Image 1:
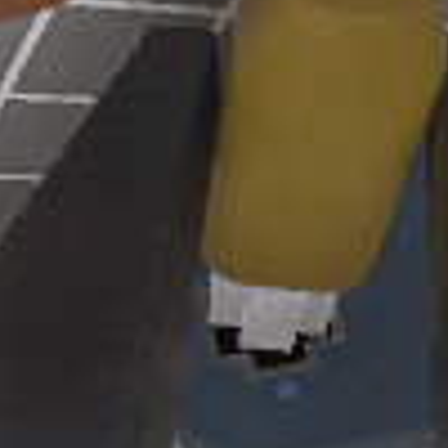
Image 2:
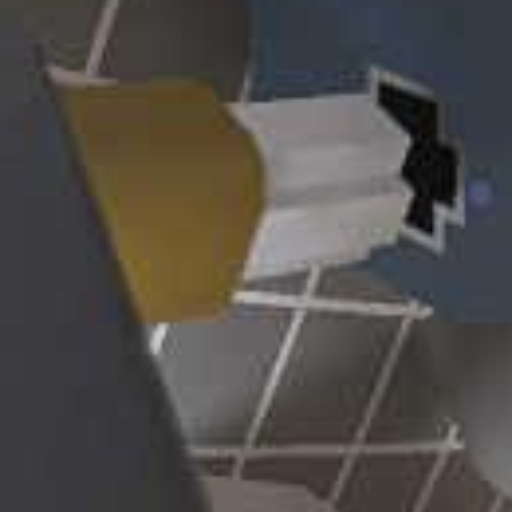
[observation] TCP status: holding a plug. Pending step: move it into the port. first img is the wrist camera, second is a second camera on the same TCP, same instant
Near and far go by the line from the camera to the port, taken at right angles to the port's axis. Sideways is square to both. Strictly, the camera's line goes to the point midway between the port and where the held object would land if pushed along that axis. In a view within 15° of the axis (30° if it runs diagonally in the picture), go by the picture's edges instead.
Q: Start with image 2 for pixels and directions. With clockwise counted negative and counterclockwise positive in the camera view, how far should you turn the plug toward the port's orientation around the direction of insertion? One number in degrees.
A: +14°

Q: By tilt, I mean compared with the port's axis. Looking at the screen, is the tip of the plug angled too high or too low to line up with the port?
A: Too low

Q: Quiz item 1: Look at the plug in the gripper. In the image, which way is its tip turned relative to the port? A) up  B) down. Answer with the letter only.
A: B
